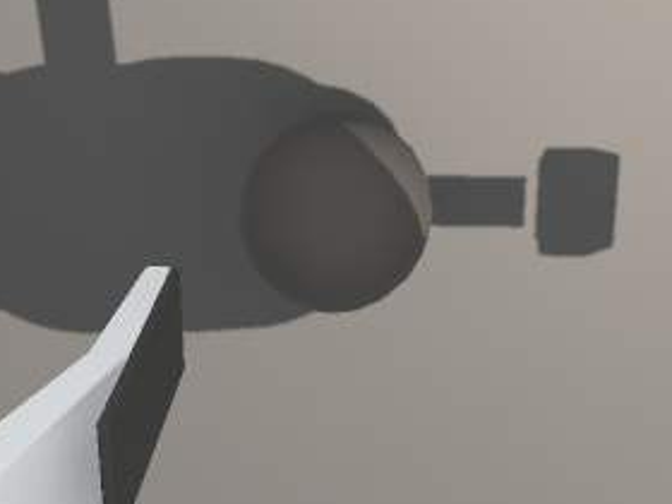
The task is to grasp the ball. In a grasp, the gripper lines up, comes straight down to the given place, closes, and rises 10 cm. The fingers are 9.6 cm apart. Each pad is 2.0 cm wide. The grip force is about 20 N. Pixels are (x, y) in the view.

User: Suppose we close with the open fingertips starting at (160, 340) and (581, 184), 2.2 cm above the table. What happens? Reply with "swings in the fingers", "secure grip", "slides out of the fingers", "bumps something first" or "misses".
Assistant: secure grip
